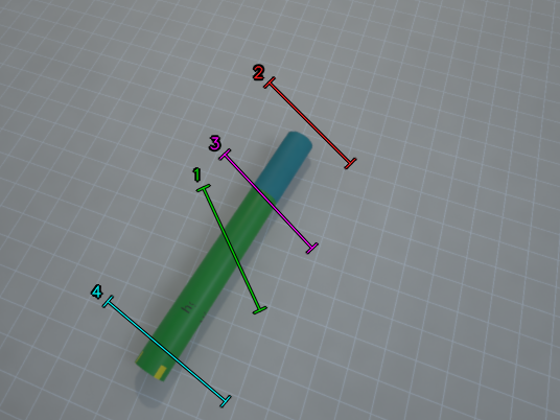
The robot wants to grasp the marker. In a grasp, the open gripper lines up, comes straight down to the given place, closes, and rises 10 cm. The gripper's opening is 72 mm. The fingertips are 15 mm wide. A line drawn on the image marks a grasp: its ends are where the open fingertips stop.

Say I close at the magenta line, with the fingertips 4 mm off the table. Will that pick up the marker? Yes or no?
Yes
